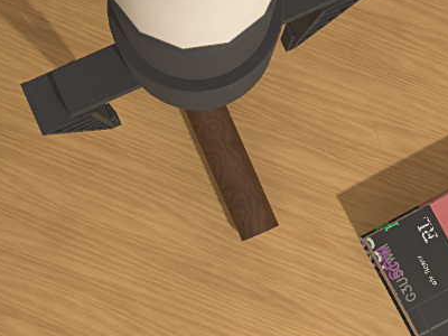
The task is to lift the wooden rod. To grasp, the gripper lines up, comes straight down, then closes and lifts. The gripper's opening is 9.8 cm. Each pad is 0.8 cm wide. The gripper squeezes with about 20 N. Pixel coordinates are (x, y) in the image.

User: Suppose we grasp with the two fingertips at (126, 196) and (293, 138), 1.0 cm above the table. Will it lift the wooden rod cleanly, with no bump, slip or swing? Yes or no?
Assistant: Yes
